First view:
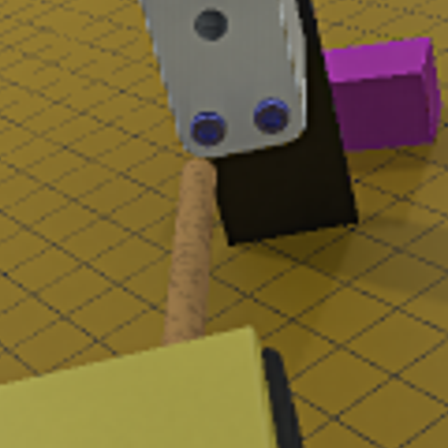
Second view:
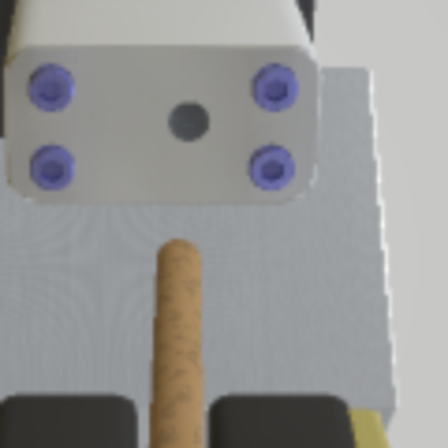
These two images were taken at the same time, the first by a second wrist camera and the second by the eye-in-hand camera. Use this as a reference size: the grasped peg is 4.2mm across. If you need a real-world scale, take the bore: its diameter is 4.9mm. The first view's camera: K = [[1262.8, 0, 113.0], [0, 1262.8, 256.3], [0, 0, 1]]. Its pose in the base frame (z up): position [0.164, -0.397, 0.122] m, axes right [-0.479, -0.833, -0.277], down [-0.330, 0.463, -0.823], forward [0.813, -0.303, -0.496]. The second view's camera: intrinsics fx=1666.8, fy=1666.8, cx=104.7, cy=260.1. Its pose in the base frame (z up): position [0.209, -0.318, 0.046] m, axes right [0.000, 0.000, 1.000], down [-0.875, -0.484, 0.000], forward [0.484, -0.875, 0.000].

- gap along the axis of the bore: 39.0 mm

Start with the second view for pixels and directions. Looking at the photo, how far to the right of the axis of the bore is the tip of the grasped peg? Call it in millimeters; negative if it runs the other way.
-2.7

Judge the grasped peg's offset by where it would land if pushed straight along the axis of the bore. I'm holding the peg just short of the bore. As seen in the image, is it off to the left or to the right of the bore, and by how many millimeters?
To the left, 2.7 mm
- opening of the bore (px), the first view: [211, 25]
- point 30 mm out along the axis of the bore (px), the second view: [202, 223]
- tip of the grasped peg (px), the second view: [178, 259]
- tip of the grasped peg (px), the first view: [198, 173]
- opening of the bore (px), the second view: [189, 122]

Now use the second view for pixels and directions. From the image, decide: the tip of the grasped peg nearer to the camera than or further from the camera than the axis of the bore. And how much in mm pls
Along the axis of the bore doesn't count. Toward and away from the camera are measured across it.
0.6 mm nearer

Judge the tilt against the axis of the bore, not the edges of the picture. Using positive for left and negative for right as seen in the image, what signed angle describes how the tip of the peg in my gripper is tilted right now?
-3°
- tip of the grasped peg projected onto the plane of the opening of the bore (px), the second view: [165, 120]
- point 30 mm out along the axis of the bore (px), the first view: [199, 118]
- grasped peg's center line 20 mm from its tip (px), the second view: [177, 357]
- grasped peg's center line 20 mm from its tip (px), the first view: [190, 271]
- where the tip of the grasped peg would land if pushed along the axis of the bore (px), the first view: [214, 42]
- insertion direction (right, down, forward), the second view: [0.00, -0.41, 0.91]

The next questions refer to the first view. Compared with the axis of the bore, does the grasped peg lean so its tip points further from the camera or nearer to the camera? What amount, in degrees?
3° nearer

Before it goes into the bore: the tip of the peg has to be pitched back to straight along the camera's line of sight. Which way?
Away from the lens
